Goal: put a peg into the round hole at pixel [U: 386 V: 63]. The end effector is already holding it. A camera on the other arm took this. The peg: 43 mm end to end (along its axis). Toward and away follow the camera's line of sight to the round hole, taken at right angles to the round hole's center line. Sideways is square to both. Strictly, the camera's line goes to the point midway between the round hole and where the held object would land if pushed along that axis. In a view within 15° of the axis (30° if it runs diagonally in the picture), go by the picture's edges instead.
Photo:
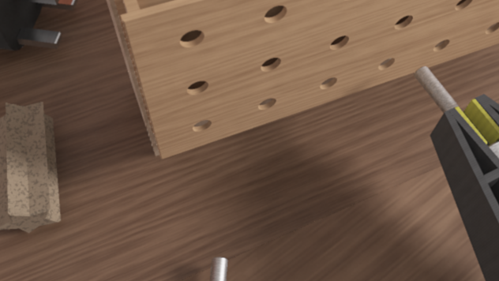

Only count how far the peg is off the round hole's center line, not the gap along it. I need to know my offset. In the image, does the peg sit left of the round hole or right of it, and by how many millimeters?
Right of it, 8 mm
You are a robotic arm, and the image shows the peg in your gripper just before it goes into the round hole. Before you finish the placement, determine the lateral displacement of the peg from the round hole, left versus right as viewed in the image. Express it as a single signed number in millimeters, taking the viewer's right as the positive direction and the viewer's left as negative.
+8 mm
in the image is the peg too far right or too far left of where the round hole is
too far right
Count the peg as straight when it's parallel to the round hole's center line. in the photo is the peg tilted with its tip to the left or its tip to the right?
left
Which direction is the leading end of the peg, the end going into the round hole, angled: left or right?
left
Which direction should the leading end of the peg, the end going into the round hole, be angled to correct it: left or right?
right
